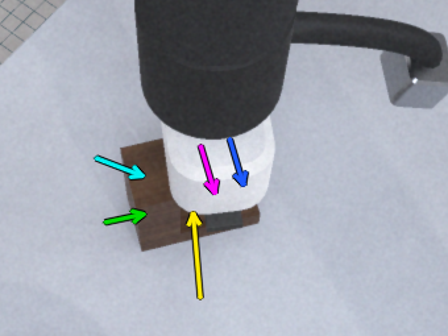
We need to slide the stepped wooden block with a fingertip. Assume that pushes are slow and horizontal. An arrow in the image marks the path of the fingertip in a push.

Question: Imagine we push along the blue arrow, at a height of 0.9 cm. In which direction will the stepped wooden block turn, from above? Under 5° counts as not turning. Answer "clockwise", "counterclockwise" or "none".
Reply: clockwise
